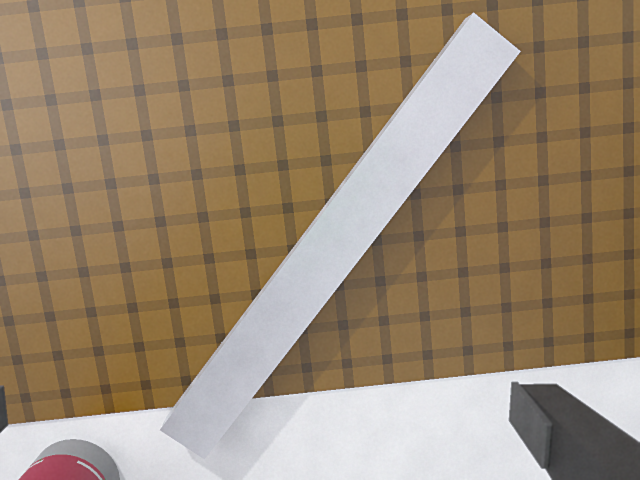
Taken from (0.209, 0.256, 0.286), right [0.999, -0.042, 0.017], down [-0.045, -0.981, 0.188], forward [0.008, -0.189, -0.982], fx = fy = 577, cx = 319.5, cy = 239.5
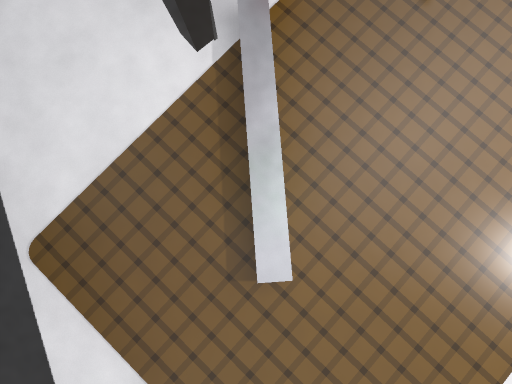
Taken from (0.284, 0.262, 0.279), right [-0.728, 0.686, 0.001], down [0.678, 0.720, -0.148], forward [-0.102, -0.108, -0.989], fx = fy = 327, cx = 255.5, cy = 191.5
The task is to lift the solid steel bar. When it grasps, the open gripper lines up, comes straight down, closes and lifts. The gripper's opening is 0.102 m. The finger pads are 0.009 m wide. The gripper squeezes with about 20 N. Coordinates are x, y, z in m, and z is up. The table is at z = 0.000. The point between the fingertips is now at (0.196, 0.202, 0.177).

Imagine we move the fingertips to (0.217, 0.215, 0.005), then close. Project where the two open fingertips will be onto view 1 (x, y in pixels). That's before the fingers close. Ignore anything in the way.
(226, 213) and (433, 213)

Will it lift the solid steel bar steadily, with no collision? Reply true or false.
false
